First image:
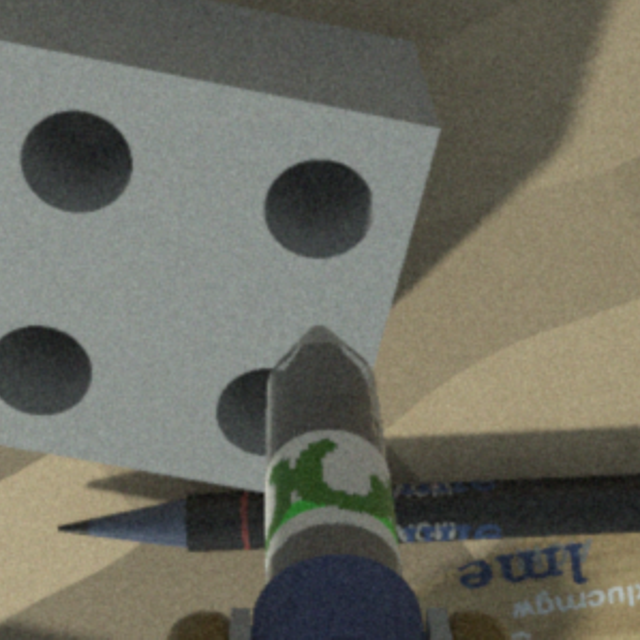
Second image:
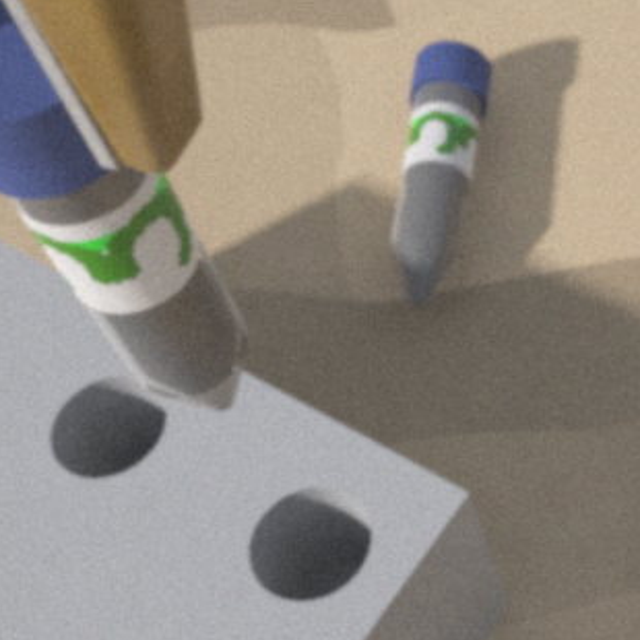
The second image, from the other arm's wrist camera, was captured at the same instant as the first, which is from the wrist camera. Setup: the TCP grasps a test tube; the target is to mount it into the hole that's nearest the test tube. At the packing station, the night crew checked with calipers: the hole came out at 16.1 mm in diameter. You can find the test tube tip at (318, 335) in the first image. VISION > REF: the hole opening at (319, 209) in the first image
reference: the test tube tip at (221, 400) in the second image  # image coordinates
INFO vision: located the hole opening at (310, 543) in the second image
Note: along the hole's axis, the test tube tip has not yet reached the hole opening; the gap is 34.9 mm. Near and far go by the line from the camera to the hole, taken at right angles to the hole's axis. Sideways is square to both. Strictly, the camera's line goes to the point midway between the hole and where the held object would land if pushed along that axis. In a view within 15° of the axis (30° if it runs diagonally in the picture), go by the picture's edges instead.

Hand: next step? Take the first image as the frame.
It's lined up and straight, so push it straight in.
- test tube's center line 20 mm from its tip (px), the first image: (325, 440)
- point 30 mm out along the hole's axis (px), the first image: (327, 319)
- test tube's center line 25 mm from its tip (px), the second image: (140, 268)
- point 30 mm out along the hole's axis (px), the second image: (241, 430)
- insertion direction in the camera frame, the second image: [0.06, 0.54, 0.84]
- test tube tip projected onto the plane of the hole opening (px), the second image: (305, 535)
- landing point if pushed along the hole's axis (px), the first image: (311, 204)
